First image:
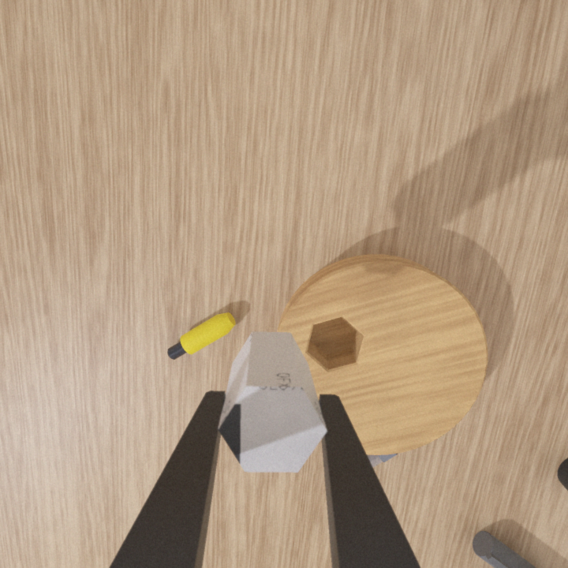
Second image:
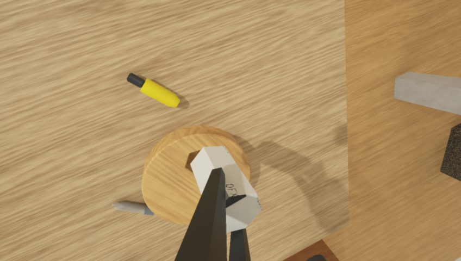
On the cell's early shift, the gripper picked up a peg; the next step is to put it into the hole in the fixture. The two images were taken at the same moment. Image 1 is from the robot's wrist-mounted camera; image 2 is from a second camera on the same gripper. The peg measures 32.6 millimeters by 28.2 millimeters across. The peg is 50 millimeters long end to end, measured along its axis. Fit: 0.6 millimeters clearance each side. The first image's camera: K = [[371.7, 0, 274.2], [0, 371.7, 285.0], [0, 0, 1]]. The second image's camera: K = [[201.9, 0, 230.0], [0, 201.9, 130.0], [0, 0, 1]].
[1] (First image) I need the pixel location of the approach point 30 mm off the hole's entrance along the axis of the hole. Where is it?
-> [339, 368]

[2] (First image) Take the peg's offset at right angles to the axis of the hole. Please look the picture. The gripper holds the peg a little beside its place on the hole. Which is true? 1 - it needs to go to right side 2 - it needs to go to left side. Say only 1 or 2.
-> 1

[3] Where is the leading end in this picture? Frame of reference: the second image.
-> [211, 162]

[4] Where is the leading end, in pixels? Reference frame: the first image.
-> [270, 363]

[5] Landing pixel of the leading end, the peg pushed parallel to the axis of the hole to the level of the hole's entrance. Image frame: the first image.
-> [279, 320]

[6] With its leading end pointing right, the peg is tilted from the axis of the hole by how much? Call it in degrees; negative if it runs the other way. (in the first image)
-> -6.2

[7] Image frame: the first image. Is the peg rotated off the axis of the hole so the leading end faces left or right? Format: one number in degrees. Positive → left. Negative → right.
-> +6.2

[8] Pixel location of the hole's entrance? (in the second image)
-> [200, 162]

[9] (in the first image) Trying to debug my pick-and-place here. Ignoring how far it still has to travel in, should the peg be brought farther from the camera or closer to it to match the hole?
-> Farther

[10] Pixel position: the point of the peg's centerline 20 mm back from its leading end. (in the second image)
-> [220, 179]

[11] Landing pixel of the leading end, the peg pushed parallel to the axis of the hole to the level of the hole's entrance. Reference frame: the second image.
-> [199, 133]

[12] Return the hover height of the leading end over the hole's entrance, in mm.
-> 56

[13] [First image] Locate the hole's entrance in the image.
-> [335, 344]

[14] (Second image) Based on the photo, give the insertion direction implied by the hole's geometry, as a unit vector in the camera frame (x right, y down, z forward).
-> [-0.30, -0.39, 0.87]

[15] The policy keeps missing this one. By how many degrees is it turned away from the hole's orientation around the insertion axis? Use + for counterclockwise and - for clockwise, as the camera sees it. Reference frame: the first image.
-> -20.0°

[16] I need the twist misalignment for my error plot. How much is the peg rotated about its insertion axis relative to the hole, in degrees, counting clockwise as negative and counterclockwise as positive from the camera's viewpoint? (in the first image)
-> -20.0°
